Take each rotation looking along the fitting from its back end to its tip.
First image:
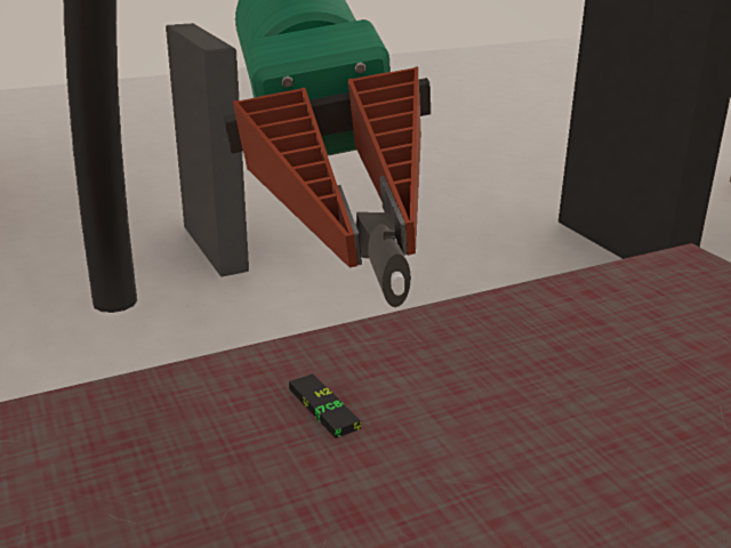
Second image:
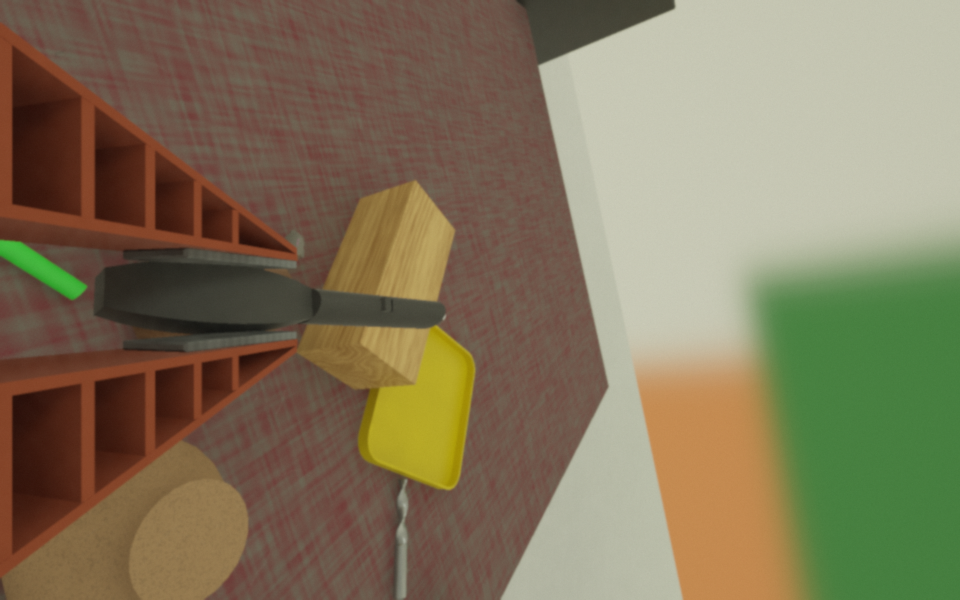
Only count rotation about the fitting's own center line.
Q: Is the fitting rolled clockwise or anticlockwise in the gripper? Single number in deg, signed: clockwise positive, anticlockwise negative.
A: -12.8
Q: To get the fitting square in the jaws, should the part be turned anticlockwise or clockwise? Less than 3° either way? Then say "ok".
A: Clockwise
